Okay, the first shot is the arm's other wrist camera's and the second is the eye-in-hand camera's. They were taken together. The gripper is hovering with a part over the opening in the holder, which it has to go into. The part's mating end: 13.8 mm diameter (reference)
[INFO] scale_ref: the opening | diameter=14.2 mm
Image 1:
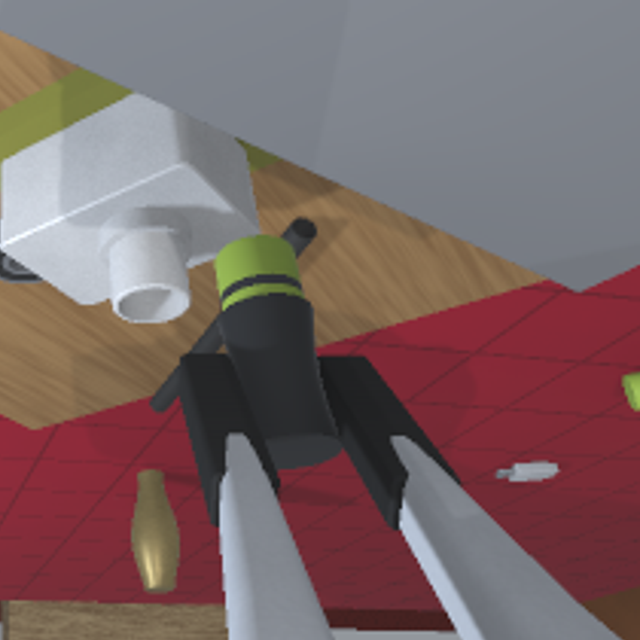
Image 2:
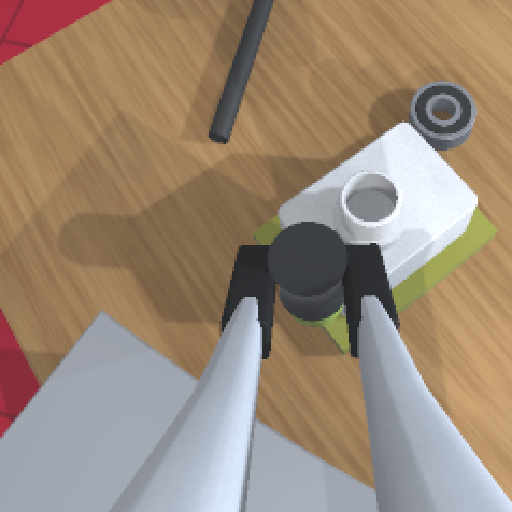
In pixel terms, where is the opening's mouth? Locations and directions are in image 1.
(151, 305)

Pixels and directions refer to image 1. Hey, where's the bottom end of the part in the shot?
(253, 256)

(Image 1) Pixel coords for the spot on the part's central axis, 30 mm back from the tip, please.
(283, 415)

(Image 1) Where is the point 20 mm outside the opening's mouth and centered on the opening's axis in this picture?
(160, 393)

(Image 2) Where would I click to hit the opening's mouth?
(371, 197)

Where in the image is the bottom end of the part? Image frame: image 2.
(315, 300)

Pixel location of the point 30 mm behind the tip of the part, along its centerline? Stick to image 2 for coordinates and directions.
(308, 266)

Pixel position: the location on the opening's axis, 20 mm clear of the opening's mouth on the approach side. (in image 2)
(373, 167)

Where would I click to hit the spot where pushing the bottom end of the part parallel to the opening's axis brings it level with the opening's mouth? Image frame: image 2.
(316, 306)

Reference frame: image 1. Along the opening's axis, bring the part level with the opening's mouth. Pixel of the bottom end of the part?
(247, 222)

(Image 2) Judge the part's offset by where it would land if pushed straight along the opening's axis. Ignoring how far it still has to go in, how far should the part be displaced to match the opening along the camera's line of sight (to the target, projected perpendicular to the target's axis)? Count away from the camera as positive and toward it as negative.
+30.1 mm

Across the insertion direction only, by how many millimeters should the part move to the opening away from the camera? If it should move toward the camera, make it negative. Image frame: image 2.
+30.1 mm

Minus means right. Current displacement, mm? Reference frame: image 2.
14.3 mm

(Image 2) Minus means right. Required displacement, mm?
-14.3 mm

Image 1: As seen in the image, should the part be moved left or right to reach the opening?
Left
